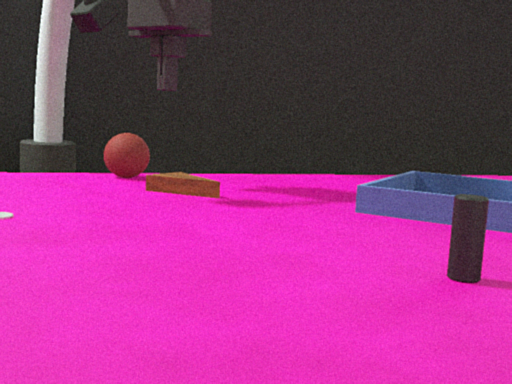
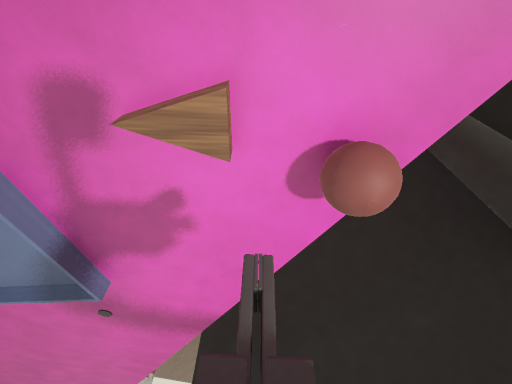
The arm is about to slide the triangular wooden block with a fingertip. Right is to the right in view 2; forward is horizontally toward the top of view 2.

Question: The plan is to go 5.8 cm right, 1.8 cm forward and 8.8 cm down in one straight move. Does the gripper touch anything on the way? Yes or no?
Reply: Yes
